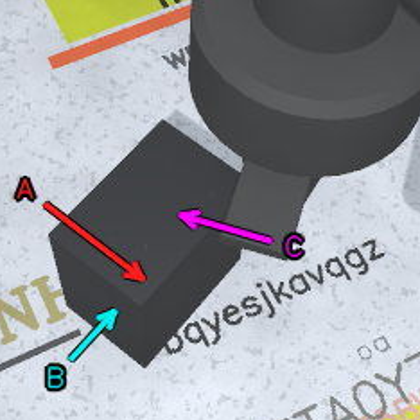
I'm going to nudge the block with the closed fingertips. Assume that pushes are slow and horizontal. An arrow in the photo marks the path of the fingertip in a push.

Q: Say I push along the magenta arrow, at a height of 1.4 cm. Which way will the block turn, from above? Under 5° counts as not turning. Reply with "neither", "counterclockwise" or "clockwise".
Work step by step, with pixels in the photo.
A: The push goes from (269, 240) to (182, 215).
In the photo, it goes mostly left.
The center of mass is at (153, 247). Projected to the push's height, it's at (154, 270).
The push's line passes above the center of mass.
Pushing left, above the center of mass, turns it counterclockwise.
Answer: counterclockwise
